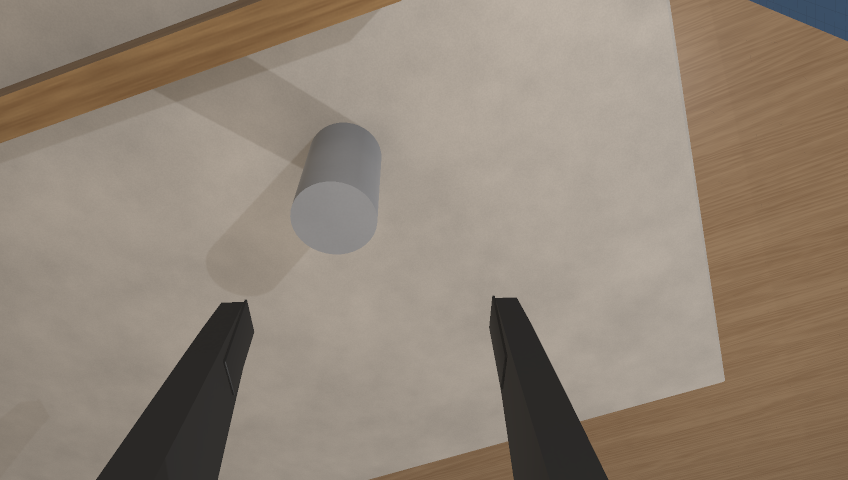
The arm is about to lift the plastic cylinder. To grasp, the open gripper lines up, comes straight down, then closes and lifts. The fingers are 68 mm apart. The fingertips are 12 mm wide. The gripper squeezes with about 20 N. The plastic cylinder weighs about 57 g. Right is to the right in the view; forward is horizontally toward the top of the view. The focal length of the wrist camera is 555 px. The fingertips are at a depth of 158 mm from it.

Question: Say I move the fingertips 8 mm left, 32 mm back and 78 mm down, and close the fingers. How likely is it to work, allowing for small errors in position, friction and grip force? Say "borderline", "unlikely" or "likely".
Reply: unlikely
